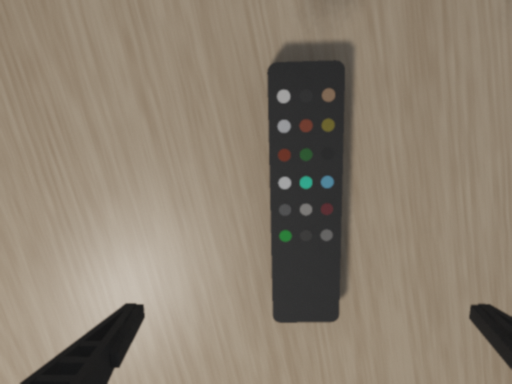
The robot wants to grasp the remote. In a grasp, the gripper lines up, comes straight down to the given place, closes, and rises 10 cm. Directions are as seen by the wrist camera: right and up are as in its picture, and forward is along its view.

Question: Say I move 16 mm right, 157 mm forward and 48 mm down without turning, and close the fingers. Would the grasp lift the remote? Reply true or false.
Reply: false

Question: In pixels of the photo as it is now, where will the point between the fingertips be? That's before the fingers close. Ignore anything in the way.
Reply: (302, 316)

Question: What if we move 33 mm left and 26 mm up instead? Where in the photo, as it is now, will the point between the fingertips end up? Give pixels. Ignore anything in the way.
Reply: (187, 219)

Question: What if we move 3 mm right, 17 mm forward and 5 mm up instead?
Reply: (306, 280)
